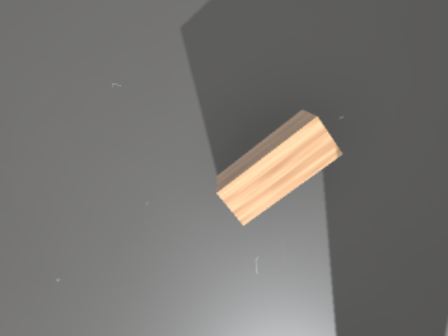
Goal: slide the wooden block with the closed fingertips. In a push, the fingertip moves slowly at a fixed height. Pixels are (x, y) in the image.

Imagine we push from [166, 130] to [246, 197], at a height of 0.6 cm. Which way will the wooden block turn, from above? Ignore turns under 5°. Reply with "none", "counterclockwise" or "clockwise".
counterclockwise
